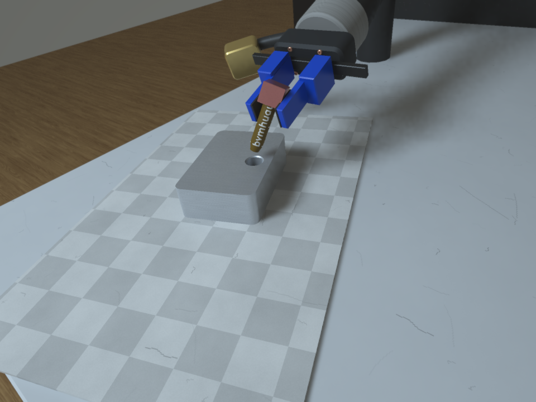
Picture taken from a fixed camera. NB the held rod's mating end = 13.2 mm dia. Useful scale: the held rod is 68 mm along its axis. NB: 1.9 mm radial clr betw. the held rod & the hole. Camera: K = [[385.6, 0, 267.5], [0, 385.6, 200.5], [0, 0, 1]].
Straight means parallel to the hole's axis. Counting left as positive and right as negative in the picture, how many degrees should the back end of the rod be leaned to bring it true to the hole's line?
25°
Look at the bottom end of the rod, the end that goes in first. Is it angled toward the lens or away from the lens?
toward
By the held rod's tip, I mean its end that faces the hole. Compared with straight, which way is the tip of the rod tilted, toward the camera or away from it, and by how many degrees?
Toward the camera, 7°
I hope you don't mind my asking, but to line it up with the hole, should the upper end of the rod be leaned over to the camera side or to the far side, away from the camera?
Camera side
